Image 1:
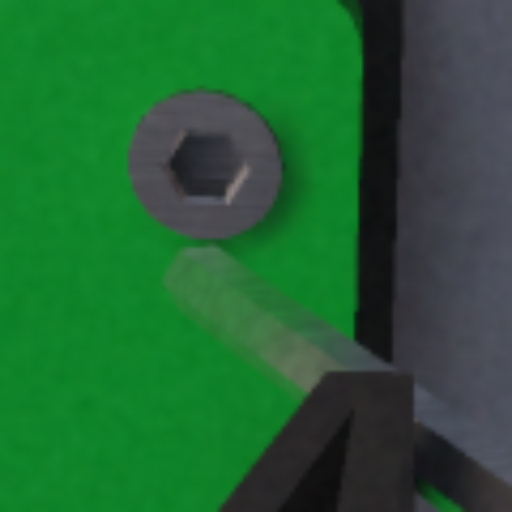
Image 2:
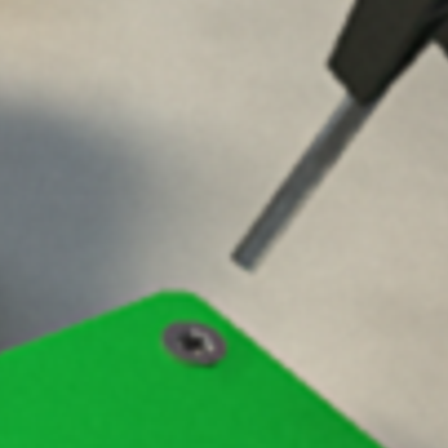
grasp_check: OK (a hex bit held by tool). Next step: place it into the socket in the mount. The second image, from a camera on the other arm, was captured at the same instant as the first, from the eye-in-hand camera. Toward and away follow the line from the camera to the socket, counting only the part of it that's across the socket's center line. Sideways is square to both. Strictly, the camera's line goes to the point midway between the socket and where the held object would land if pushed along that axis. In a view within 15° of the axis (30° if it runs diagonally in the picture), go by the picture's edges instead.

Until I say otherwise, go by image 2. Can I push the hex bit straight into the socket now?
No. Swing the hex bit's back end 15° left and 22° closer to the camera, pivoting on its leading end. Shift the hex bit 3 mm left and 1 mm farther from the camera. Then push it straight in.
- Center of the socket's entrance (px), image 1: (205, 167)
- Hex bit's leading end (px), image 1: (196, 277)
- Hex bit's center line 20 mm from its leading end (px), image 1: (343, 384)
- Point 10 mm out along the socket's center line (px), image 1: (192, 204)
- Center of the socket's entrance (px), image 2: (194, 341)
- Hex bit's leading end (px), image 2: (241, 265)
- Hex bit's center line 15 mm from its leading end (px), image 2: (304, 179)
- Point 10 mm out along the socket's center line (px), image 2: (212, 291)
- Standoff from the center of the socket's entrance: 17 mm
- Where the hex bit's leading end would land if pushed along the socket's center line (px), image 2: (209, 350)
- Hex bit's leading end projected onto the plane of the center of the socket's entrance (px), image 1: (216, 206)
